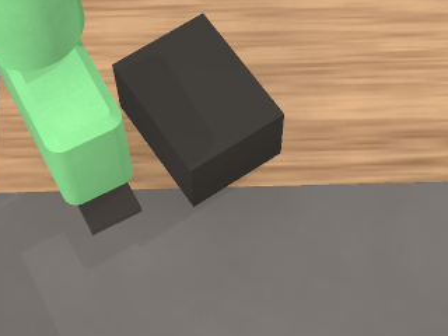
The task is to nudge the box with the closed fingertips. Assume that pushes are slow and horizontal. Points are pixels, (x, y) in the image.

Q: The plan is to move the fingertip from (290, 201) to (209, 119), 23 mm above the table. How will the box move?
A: It slides along with almost no turn.
